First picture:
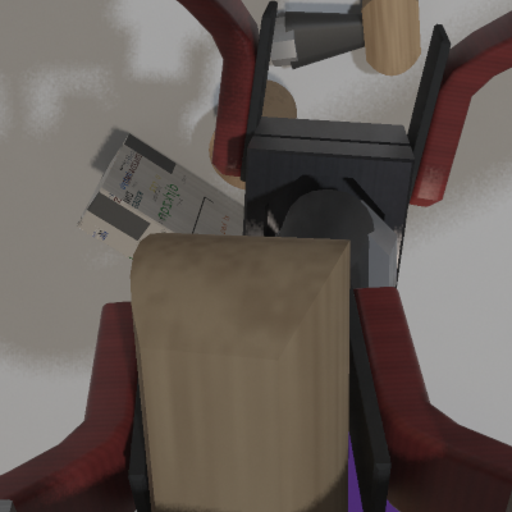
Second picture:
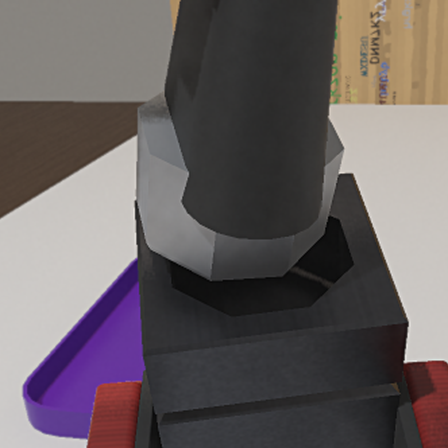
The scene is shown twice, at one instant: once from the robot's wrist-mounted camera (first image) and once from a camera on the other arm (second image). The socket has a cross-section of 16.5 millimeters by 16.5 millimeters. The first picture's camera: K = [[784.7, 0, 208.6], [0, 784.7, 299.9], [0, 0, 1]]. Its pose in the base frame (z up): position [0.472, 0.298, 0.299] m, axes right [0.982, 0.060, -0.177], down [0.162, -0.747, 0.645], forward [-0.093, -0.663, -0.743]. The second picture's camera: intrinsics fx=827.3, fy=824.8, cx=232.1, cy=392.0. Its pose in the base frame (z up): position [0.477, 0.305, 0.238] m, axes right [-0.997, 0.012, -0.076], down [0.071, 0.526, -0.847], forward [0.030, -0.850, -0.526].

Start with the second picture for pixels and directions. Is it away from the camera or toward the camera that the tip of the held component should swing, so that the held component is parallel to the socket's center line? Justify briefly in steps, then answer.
Tip at (228, 222)
10 mm back along its center line: (241, 126)
If it were straight, that would be at (219, 124)
The difference has a component of 1.8 px toward the camera
At about 6.31 px/mm, that's 1.8 / 6.31 = 0.3 mm
Its tail end leans asin(0.3 / 10) = 2° that way, so its tip points away from the camera
Answer: toward
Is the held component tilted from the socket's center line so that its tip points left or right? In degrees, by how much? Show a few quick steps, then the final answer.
Tip at (228, 222)
10 mm back along its center line: (241, 126)
If it were straight, that would be at (219, 124)
The difference has a component of 21.2 px right
At about 11.99 px/mm, that's 21.2 / 11.99 = 1.8 mm
Its tail end leans asin(1.8 / 10) = 10° that way, so its tip points left
Answer: left, 10 degrees
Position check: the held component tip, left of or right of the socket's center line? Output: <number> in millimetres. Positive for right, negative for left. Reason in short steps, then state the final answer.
Tip at (228, 222), socket at (258, 252)
Gap along the axis ≈ 2.1 mm
Pushed straight in, it lands at (230, 240)
Its miss has a component of 27.3 px left
Scale that way ≈ 10.7 px/mm
Offset = 27.3 / 10.7 = 2.6 mm
Answer: -2.6
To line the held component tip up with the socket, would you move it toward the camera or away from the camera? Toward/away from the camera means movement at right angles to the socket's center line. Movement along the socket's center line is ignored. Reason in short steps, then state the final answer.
The second picture: tip at (228, 222), socket at (258, 252)
The first picture: tip at (337, 255), socket at (322, 233)
Let g be the gap along the axis, d the offset away from the second picture's camera, and s the offset to the right in the second picture
s ≈ -2.6 mm
In the second picture it looks 2.9 mm out along the axis: 0.78 g + 0.62 d + 0.01 s = 2.9
In the first picture it looks 2.9 mm out along the axis: 0.33 g + 0.94 d - 0.09 s = 2.9
Solving: g = 2.1 mm, d = 2.1 mm
Answer: toward
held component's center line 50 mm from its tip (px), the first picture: (231, 434)
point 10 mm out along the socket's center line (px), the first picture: (320, 259)
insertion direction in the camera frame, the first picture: [0.15, -0.41, 0.90]
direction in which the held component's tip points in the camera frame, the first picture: [0.32, -0.35, 0.88]
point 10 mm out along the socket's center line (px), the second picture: (252, 157)
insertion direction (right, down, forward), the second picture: [0.07, 0.66, 0.74]
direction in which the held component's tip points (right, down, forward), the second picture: [-0.11, 0.65, 0.76]
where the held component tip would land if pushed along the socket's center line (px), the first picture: (337, 249)
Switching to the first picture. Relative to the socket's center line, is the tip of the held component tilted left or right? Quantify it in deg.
right, 10 degrees
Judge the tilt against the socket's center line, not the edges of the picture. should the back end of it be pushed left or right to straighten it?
right
